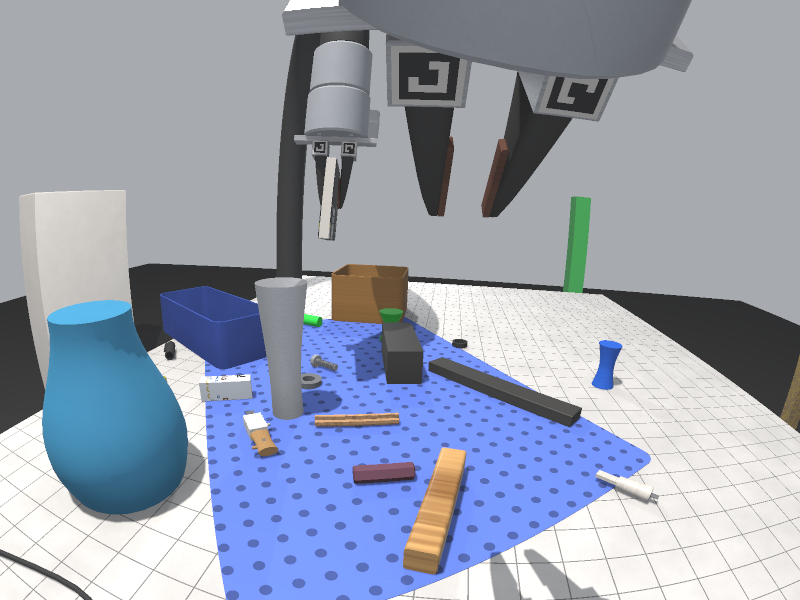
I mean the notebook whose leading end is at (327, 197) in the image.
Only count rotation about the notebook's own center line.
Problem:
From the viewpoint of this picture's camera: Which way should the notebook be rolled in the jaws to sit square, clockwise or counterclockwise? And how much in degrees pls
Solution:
counterclockwise, 2°

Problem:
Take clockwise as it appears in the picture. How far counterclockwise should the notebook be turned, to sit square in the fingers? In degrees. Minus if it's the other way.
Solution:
2

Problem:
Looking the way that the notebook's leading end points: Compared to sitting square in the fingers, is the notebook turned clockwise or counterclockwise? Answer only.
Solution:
counterclockwise

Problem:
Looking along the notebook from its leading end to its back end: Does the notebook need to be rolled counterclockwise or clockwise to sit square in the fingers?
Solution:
counterclockwise
